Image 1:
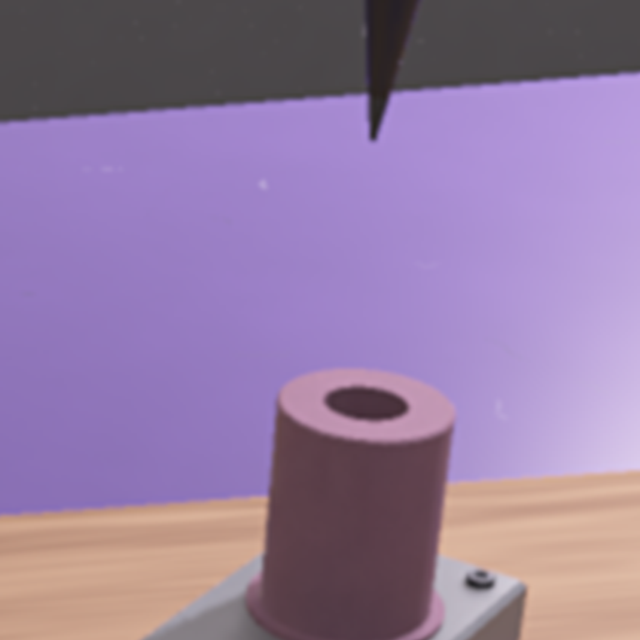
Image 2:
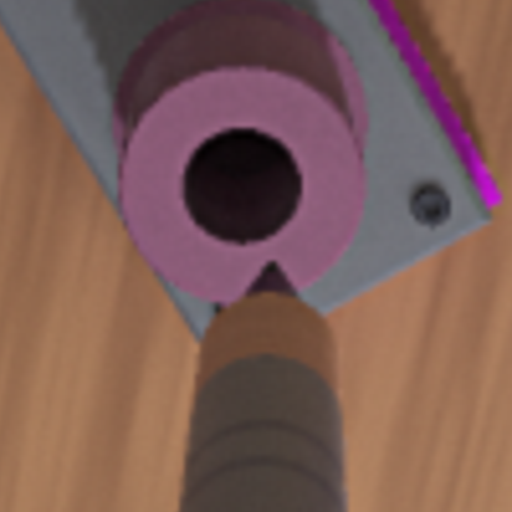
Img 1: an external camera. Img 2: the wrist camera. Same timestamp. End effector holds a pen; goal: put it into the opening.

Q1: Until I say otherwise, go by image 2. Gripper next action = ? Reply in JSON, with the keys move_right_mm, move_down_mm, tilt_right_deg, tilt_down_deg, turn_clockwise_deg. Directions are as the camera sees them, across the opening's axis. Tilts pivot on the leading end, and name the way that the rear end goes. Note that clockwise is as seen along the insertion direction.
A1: {"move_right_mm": -2.4, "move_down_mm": 1.8, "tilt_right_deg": 2, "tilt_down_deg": -1, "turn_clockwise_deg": 0}
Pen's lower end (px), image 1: (372, 140)
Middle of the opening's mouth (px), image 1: (366, 403)
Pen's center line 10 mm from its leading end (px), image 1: (382, 66)
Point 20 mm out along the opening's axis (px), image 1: (380, 268)
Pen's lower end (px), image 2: (272, 267)
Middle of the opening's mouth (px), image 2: (241, 186)
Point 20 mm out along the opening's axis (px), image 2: (242, 236)
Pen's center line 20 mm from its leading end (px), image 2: (269, 342)
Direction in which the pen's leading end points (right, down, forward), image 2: [0.03, -0.32, 0.95]
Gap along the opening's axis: 37.3 mm
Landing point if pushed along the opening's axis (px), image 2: (265, 168)
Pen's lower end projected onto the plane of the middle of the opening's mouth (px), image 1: (346, 398)
